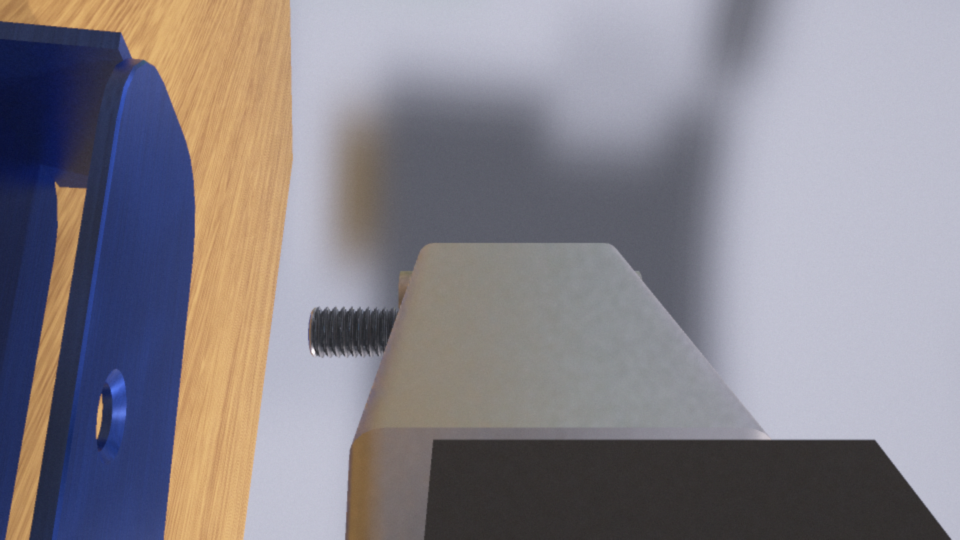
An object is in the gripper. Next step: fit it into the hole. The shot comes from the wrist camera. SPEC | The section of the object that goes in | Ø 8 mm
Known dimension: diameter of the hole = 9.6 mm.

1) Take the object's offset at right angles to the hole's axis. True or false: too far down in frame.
False

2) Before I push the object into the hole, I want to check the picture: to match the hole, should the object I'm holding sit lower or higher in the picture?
lower

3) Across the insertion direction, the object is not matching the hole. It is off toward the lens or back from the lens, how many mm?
Back from the lens, 3 mm.

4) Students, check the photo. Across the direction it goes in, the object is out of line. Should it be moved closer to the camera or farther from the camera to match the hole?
Closer

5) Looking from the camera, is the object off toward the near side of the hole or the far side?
Far side

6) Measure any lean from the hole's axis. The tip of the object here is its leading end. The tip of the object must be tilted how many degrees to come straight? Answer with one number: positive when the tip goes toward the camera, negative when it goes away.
+12°

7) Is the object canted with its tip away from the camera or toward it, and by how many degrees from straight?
Tip away from the camera, 12°
